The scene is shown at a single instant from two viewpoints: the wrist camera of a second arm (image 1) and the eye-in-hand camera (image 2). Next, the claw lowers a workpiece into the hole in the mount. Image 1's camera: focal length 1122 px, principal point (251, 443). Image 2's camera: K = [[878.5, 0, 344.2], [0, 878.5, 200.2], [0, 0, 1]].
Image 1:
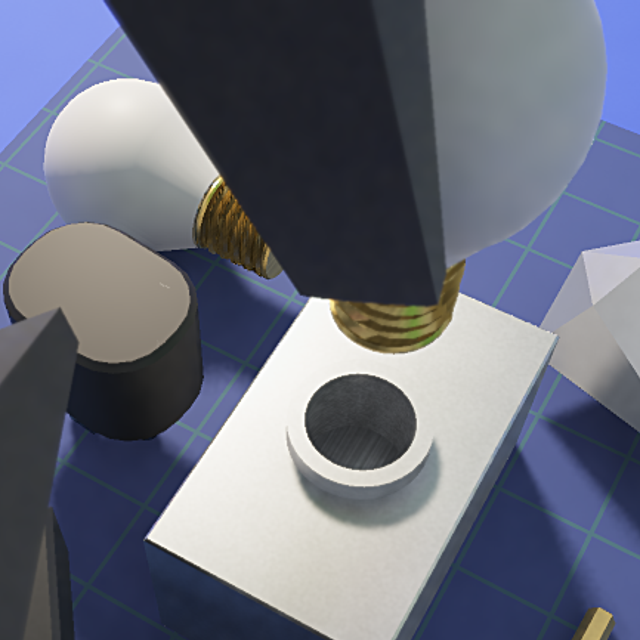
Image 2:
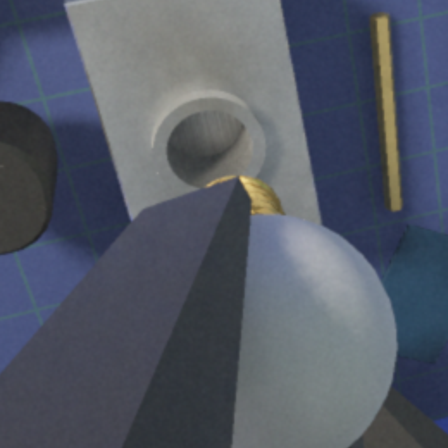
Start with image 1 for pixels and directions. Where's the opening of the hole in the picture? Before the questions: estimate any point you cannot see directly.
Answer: (360, 420)
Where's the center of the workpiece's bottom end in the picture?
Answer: (389, 305)
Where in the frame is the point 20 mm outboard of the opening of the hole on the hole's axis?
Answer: (371, 349)
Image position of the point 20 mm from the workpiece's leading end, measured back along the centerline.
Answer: (407, 204)
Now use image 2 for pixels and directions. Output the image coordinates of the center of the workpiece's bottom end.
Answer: (235, 216)
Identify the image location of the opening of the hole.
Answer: (210, 150)
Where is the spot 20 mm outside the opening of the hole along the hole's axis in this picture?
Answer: (220, 192)
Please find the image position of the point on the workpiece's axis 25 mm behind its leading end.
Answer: (255, 292)
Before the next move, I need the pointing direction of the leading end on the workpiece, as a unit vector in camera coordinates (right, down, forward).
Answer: [-0.23, -0.45, 0.87]
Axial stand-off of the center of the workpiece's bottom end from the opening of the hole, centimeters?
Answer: 3.10 cm
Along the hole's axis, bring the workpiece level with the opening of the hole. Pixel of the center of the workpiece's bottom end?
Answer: (216, 147)
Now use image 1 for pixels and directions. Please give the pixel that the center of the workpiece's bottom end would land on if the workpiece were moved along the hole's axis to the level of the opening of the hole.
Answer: (370, 423)
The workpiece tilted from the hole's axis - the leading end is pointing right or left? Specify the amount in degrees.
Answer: 0°
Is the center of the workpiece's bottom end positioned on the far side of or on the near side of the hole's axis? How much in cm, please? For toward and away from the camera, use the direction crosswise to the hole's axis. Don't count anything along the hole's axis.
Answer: 0.01 cm to the near side
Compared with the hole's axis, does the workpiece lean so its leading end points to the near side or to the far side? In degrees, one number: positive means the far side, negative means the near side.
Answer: 0
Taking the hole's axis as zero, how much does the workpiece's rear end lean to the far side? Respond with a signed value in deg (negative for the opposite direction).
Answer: 0
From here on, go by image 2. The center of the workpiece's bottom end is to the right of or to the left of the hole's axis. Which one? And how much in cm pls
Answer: 0.15 cm right
